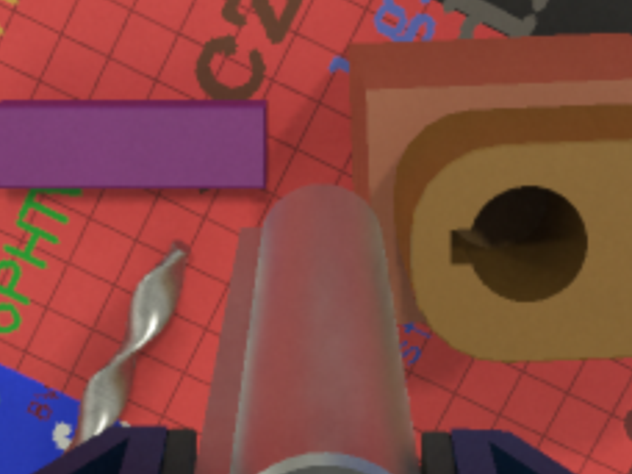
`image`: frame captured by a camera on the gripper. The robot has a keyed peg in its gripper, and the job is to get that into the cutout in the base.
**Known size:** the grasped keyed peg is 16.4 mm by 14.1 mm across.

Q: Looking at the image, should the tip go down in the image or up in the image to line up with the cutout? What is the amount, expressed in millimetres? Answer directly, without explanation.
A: 3.8 mm down
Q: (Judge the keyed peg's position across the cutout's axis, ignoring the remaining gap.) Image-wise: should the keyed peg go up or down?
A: Down
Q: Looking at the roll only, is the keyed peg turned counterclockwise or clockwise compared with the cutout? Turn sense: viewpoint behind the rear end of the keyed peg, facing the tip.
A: Clockwise
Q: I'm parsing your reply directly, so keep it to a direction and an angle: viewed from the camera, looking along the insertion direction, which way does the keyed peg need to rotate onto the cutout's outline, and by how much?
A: counterclockwise 3°
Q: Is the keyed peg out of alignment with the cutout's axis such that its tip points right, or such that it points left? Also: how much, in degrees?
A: 1° right
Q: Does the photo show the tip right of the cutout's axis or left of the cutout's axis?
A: Left
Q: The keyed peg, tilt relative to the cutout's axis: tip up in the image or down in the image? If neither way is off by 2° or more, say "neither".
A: Up
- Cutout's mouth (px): (527, 244)
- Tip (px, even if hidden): (321, 242)
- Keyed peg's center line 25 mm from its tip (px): (322, 304)
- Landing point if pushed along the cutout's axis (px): (319, 215)
